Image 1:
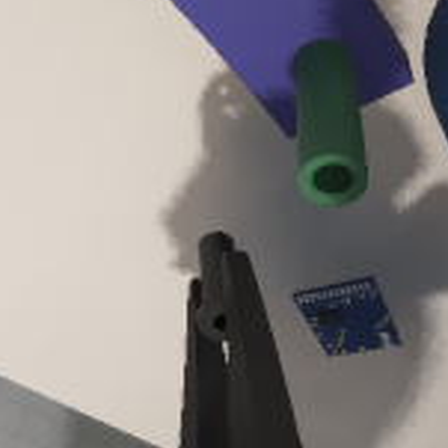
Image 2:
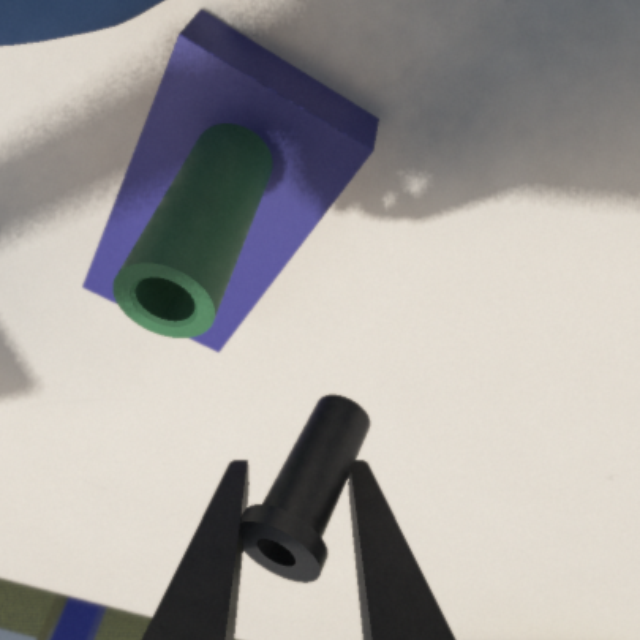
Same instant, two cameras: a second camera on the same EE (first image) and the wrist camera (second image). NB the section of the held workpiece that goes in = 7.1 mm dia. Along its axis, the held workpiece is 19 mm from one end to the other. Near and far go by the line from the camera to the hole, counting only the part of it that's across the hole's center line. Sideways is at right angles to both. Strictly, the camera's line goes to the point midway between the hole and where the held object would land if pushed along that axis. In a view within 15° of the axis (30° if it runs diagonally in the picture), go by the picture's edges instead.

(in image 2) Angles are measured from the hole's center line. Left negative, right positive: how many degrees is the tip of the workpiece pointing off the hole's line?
15°
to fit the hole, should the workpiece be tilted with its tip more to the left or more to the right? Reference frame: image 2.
left
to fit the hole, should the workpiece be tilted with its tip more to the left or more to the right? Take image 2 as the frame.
left
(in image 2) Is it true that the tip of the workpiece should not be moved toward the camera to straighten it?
No
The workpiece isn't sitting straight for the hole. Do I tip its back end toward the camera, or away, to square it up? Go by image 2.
Away
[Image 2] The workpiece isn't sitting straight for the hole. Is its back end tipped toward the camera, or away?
Toward
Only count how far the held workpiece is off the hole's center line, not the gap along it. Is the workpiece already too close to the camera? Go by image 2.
No
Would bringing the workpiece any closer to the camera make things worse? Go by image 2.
No
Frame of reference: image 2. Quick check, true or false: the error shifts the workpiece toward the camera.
False
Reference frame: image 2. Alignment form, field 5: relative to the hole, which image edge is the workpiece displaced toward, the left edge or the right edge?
Right edge
